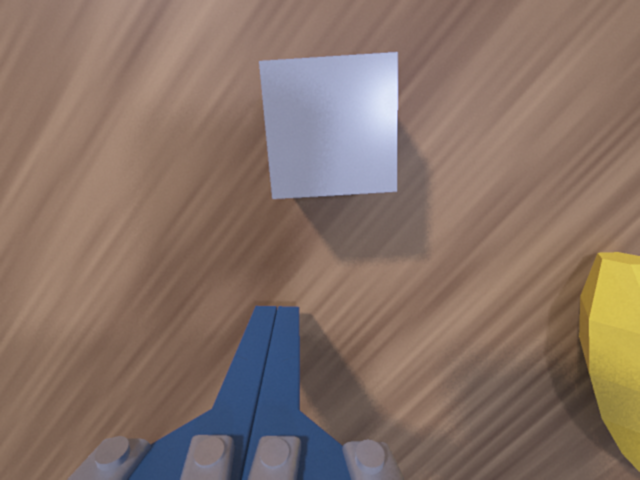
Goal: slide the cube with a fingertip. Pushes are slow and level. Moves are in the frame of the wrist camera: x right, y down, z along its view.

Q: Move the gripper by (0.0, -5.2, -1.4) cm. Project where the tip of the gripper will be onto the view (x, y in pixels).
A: (271, 128)

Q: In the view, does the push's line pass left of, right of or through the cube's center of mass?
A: Left of it

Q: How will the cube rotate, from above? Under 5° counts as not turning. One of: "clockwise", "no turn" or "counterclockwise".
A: clockwise
